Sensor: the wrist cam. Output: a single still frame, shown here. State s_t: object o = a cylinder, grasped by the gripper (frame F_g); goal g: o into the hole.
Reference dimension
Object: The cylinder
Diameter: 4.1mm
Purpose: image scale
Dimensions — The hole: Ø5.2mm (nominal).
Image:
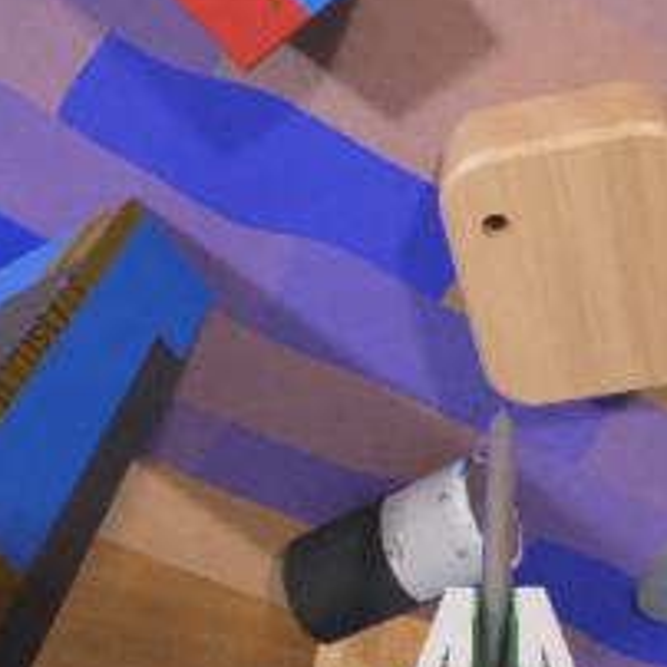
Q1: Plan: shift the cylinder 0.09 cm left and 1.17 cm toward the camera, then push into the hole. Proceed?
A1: No. Swing the cylinder's back end 2.4 deg right and 21.4 deg toward the camera, pivoting on its leading end. Then make that move, and push it straight in.
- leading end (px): (502, 414)
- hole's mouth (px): (495, 226)
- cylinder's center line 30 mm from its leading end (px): (494, 629)
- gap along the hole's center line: 3.57 cm
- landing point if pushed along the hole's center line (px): (501, 282)
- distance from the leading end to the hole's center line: 1.17 cm
